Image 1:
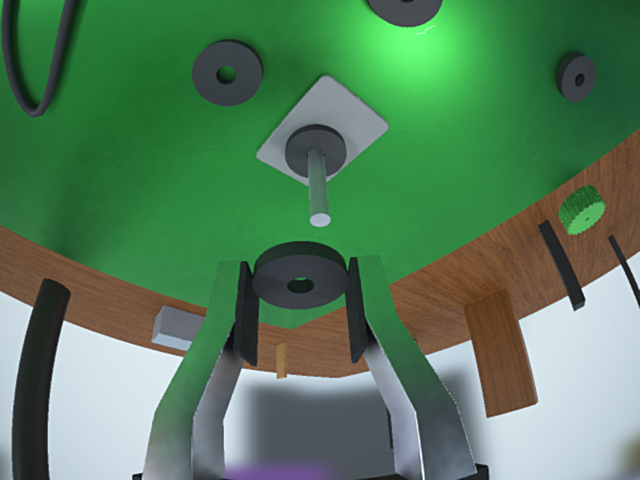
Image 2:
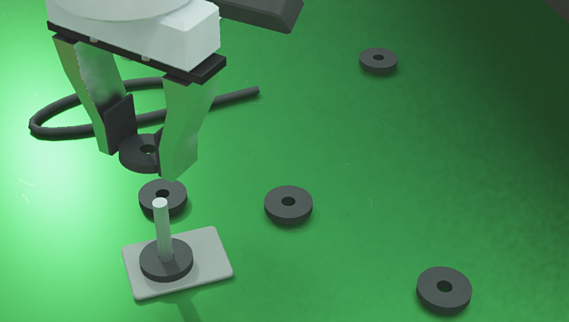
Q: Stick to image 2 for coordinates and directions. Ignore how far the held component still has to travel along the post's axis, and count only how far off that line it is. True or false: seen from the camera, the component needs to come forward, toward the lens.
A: True

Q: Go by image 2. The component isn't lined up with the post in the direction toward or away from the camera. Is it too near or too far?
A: Too far

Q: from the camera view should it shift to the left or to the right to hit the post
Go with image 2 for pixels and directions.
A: to the right

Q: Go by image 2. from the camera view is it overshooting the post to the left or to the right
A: to the left

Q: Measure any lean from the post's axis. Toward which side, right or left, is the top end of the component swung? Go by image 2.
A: right

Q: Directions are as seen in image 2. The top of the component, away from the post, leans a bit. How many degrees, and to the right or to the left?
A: 6.1° to the right

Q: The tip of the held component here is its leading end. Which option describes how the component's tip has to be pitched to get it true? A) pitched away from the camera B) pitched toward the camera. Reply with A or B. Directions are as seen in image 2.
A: A

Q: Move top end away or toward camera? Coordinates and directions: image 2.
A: toward
